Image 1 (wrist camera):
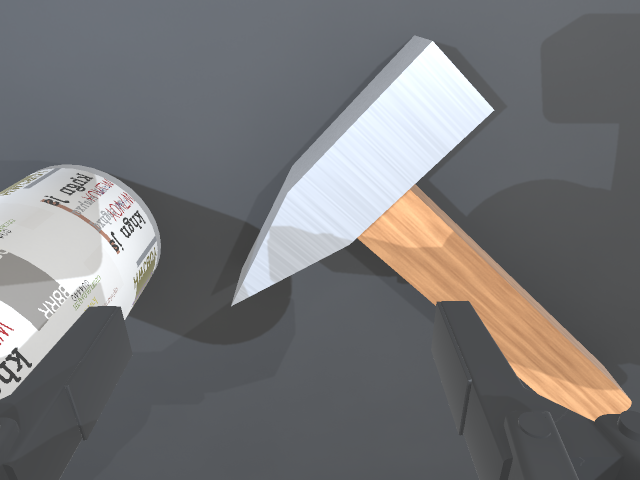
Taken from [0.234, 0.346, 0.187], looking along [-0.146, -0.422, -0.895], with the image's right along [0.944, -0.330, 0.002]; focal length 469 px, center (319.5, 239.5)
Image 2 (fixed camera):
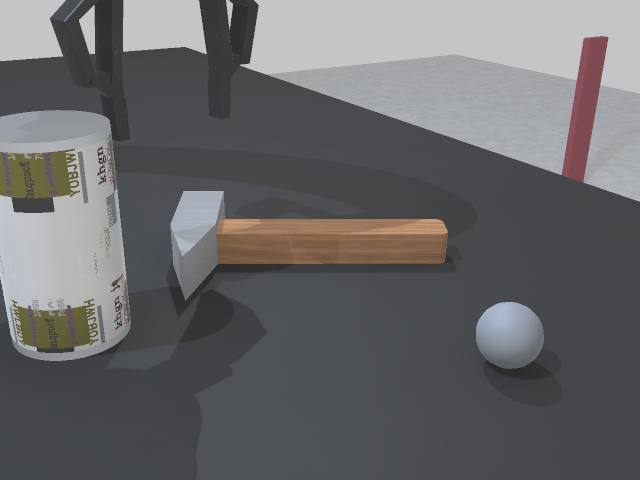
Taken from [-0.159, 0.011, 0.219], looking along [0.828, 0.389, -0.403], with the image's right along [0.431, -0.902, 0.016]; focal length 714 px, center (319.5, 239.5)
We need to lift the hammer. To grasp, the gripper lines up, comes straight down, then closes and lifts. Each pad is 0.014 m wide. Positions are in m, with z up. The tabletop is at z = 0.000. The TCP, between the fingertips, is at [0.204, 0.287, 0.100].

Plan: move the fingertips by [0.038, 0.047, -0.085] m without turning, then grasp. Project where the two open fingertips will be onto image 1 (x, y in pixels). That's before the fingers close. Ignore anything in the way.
[248, 37] and [456, 33]

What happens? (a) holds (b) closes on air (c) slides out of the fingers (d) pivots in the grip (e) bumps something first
c
